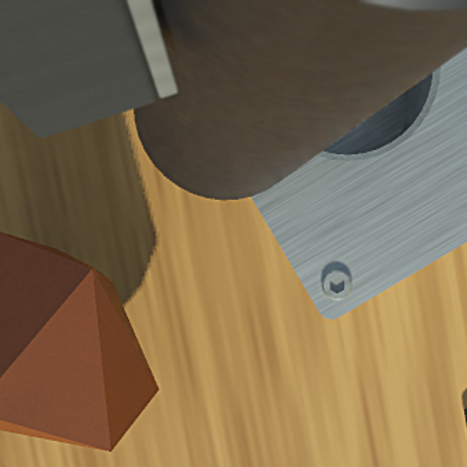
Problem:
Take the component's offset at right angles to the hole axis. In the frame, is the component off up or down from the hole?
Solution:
down

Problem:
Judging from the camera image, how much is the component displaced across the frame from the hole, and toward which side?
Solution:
21 mm toward the left

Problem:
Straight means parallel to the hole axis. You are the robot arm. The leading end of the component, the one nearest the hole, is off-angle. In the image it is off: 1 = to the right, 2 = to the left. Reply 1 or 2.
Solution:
2

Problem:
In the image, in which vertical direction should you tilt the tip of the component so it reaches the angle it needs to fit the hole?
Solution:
Up
